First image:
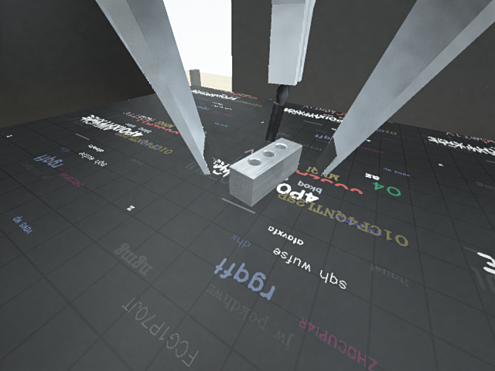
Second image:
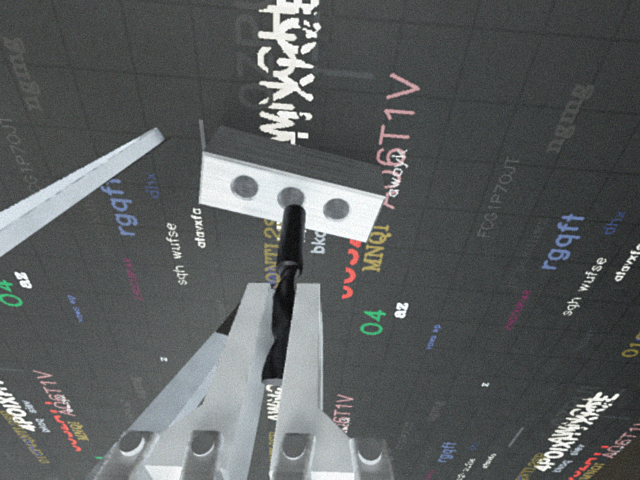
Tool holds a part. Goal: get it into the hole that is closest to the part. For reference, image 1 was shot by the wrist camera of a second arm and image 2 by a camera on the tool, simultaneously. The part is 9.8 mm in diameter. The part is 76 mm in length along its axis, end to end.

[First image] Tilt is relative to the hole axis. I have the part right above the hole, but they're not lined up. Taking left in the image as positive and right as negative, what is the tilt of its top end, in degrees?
-7°
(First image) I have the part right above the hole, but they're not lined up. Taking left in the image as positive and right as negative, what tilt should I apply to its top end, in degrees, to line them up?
7°
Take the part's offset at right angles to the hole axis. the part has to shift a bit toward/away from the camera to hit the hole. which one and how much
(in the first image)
toward, 2.8 mm
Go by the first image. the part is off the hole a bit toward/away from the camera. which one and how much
away, 2.8 mm
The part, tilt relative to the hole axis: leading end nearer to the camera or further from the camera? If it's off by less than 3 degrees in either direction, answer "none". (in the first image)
none
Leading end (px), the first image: (270, 140)
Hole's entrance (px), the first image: (268, 153)
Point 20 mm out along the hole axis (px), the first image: (271, 133)
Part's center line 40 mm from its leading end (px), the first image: (282, 94)
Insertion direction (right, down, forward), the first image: [-0.04, 0.79, 0.61]
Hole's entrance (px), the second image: (291, 199)
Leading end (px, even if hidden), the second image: (294, 211)
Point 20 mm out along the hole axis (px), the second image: (286, 224)
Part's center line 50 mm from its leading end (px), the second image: (285, 308)
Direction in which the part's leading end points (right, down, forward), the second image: [0.02, -0.69, 0.73]
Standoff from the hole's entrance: 11.8 mm
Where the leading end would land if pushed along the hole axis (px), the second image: (297, 197)
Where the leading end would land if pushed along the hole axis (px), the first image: (268, 152)
